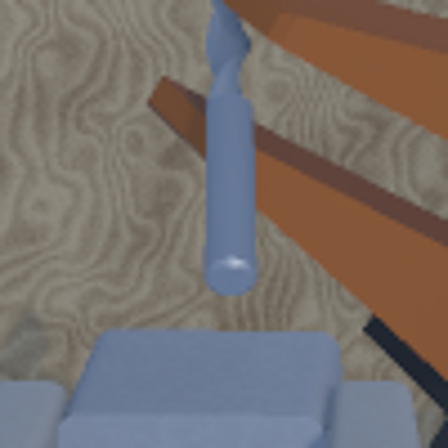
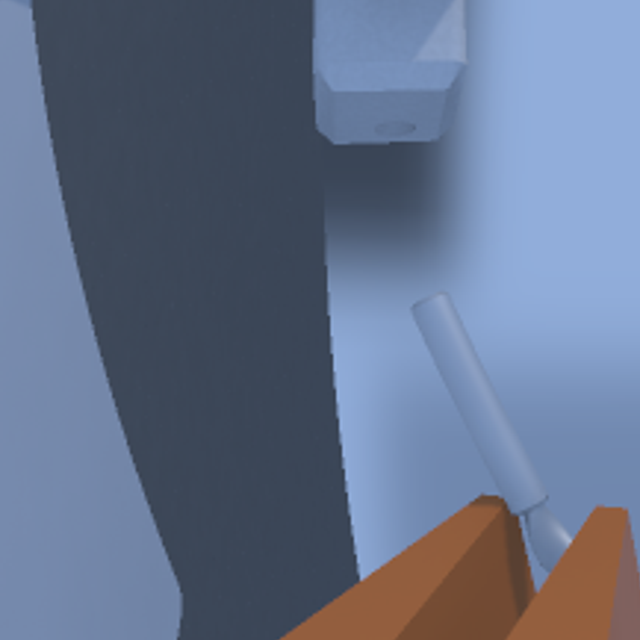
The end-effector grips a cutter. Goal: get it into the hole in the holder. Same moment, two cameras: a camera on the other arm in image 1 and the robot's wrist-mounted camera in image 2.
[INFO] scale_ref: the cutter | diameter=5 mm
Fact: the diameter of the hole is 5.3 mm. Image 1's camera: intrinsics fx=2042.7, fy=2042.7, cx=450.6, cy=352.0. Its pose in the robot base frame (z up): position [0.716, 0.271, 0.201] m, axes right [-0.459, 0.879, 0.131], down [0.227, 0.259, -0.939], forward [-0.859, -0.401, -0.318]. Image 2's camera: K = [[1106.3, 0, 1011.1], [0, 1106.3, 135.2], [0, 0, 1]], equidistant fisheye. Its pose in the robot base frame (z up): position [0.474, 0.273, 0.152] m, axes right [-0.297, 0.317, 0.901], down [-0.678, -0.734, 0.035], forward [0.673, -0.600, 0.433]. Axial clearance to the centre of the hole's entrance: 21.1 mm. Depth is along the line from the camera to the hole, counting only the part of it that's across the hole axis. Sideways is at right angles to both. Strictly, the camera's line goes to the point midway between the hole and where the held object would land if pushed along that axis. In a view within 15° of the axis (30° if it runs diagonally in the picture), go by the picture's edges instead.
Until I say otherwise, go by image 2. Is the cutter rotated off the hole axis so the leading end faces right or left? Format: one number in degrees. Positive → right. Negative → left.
-19
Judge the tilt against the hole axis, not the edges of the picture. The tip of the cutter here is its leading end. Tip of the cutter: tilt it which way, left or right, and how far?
19° to the right
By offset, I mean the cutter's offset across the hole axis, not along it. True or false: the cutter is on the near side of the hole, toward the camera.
True
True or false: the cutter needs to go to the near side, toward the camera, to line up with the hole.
False
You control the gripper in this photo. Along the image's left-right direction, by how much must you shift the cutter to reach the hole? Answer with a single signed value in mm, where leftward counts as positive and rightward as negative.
+2.4 mm
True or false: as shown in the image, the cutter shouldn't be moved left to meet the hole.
False
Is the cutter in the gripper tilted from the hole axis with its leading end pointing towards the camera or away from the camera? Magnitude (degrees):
8° towards
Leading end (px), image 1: (230, 280)
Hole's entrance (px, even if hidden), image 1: (181, 401)
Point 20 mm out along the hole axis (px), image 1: (211, 307)
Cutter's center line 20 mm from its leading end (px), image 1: (229, 148)
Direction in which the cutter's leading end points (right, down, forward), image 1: [0.08, 0.71, -0.70]
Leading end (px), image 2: (427, 298)
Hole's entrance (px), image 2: (394, 129)
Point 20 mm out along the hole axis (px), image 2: (407, 293)
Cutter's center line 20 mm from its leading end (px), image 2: (505, 457)
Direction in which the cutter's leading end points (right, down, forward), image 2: [-0.43, -0.90, -0.02]
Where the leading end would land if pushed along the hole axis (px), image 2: (413, 123)
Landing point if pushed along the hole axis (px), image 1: (200, 378)
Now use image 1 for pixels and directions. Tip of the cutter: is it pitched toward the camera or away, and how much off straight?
Away, 17°
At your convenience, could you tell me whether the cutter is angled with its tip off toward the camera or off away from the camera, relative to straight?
Away
